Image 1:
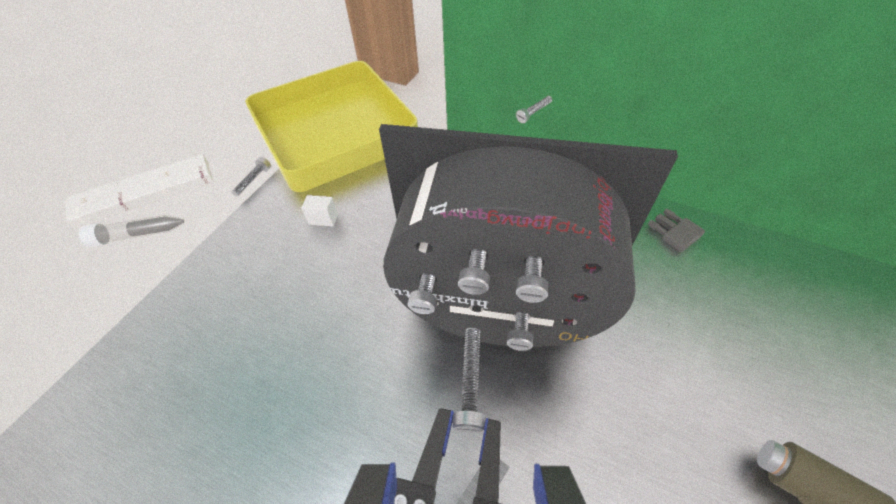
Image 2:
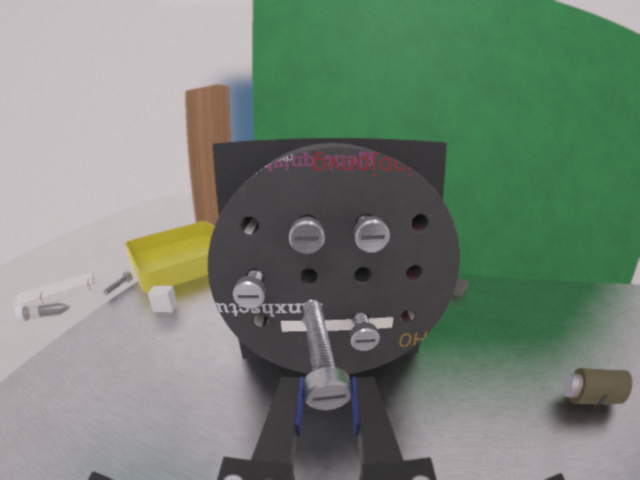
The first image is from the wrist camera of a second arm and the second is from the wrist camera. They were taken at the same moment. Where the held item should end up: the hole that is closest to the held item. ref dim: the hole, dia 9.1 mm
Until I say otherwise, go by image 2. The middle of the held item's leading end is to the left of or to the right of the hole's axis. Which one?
Right
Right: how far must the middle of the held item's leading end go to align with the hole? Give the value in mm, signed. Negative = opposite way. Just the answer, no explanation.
-1.7
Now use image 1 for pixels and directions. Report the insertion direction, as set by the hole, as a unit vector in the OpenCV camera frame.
[0.17, -0.79, 0.58]
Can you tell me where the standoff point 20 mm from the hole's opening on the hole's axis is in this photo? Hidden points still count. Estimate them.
[472, 316]
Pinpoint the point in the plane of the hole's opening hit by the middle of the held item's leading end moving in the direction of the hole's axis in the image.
[480, 285]
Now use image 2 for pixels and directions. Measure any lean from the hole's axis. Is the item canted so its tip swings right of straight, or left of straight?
Left
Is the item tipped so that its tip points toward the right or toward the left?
Its tip points toward the left.
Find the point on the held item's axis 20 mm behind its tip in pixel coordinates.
[317, 336]
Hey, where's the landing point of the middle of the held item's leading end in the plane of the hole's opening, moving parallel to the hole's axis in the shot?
[312, 276]
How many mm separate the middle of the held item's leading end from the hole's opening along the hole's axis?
28.3 mm
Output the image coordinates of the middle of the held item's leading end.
[312, 306]
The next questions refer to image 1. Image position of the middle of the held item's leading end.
[472, 330]
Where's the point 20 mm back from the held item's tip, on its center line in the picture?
[471, 367]
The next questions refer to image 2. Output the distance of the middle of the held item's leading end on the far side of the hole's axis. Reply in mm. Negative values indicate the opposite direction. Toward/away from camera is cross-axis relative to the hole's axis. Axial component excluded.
-0.1
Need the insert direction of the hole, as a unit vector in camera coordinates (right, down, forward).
[-0.02, -0.35, 0.93]
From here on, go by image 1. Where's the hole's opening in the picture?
[477, 285]
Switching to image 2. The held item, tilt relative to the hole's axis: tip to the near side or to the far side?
Near side
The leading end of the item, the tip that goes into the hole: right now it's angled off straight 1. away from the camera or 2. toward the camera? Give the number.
2
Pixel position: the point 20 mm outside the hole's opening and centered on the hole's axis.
[308, 296]
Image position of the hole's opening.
[308, 276]
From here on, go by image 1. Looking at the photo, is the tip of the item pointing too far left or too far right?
It's pointing too far left.
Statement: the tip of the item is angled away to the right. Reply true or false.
false
